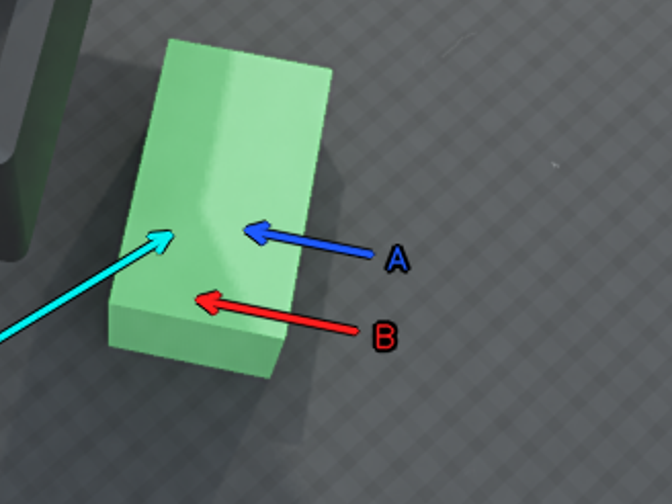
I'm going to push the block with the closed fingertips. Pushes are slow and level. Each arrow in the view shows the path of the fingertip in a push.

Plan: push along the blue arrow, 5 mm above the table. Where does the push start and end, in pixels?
From (370, 254) to (248, 230)

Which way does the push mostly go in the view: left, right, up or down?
left

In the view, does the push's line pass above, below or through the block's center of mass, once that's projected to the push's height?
Through it

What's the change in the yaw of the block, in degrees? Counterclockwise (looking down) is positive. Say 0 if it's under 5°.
0
